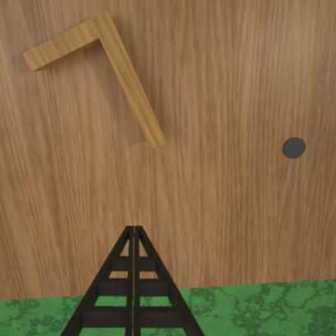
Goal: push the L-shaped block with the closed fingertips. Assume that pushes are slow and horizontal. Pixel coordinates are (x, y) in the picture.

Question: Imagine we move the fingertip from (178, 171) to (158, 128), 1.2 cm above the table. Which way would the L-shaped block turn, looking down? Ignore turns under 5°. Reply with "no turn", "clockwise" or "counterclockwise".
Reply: no turn
